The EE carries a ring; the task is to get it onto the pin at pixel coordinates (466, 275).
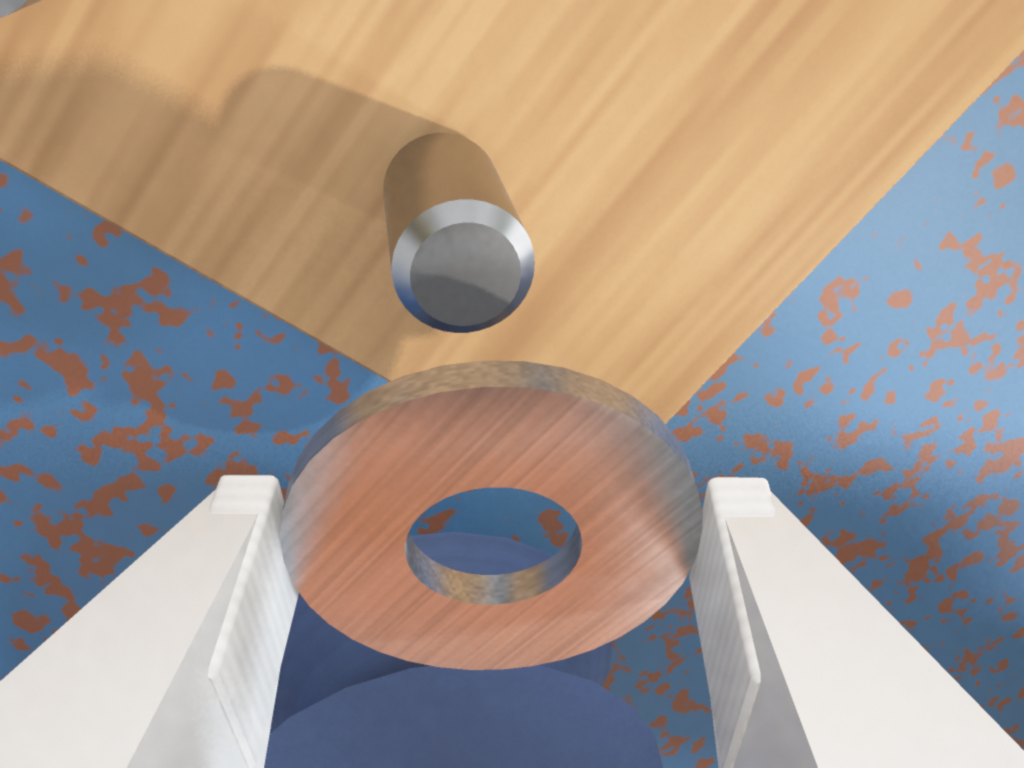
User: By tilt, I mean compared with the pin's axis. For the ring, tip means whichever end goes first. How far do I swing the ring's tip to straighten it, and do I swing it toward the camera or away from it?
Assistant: 6.3°, away from the camera
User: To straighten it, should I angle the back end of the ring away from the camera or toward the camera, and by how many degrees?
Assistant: Toward the camera, 6.3 degrees
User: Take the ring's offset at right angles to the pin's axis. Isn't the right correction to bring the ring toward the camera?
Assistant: Yes
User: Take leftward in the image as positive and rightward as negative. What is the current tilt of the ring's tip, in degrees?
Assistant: -7.5°
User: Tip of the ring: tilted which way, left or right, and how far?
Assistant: 7.5° to the right
